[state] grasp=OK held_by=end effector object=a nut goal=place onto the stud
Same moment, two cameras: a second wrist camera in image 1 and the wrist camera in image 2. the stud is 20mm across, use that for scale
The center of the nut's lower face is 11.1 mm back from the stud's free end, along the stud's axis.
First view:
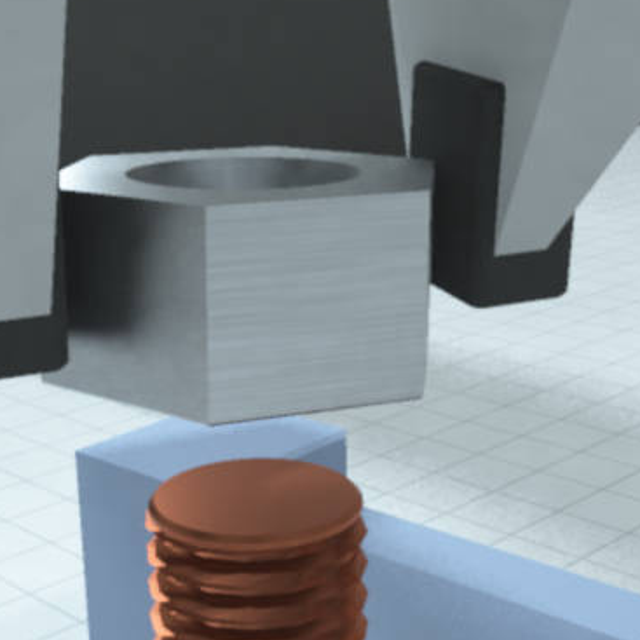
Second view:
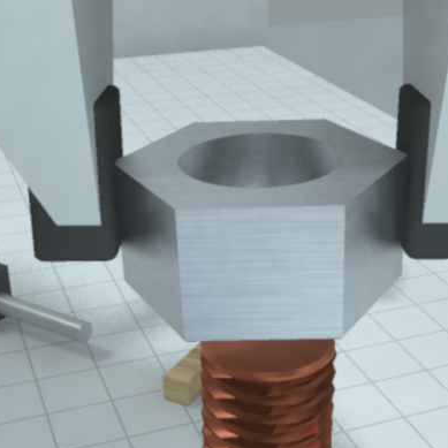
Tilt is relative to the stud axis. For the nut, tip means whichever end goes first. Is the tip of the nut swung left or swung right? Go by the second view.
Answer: It's swung right.
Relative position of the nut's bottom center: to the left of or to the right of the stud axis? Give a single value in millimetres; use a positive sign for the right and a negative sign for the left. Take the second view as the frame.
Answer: -0.8
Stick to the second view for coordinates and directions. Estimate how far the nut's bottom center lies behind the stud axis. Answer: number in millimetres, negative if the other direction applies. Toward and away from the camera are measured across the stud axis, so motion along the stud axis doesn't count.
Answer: -3.7
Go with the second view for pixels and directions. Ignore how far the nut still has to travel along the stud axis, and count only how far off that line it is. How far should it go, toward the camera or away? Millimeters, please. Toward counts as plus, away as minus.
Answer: -3.7 mm
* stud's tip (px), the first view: (255, 493)
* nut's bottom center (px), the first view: (245, 362)
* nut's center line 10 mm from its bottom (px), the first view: (244, 252)
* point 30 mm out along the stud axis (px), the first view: (243, 156)
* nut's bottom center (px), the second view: (262, 279)
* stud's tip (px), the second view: (267, 337)
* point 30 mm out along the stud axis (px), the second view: (270, 135)
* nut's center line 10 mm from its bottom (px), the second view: (260, 210)
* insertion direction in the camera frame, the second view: [0.00, 0.89, 0.45]
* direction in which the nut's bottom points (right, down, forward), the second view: [0.03, 0.89, 0.45]
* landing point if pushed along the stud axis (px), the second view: (261, 351)
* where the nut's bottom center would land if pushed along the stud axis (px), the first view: (249, 478)
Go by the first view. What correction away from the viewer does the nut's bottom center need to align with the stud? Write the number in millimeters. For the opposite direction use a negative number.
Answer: -3.7
